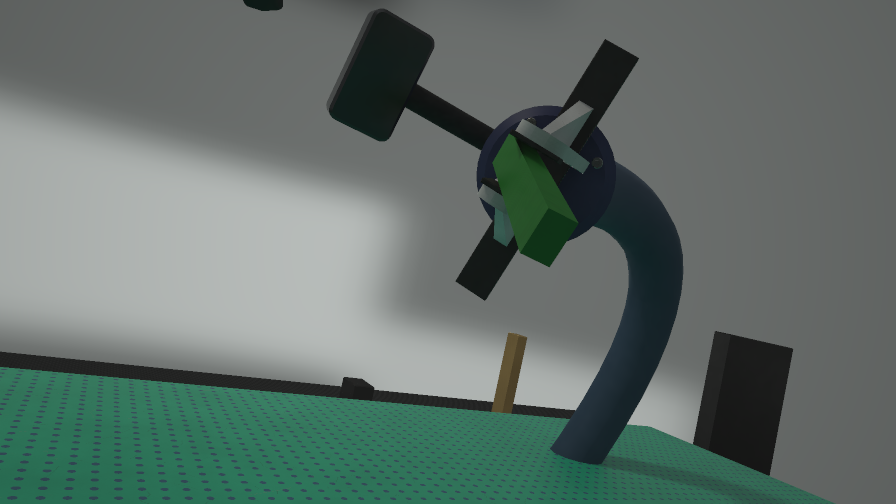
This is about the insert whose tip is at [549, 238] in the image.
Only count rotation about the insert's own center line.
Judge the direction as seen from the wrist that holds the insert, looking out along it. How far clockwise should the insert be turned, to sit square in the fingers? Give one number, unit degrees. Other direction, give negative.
-3
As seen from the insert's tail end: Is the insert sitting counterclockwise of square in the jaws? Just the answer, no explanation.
No
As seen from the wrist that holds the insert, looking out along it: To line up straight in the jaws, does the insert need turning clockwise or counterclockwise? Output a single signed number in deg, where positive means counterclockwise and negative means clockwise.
3
